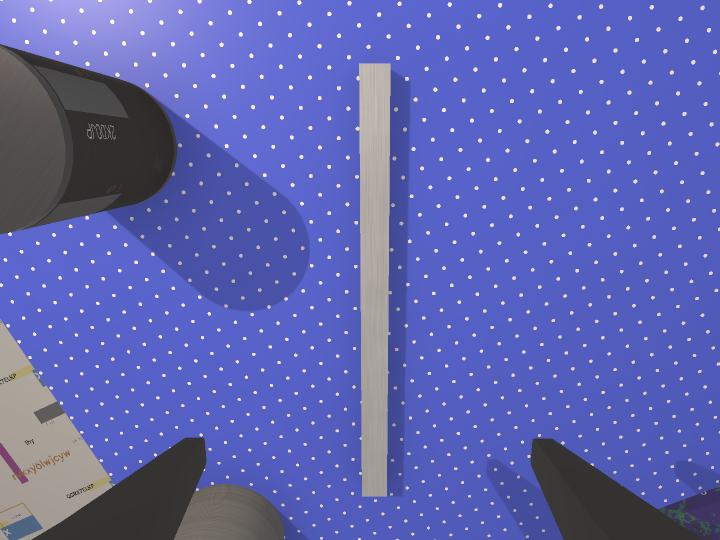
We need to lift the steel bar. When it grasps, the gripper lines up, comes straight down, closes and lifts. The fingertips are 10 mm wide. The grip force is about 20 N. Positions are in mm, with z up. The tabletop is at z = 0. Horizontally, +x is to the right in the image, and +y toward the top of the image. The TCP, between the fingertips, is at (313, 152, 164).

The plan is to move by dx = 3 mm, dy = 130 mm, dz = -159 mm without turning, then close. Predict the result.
It swings in the fingers, since they grip too far from its center of mass.
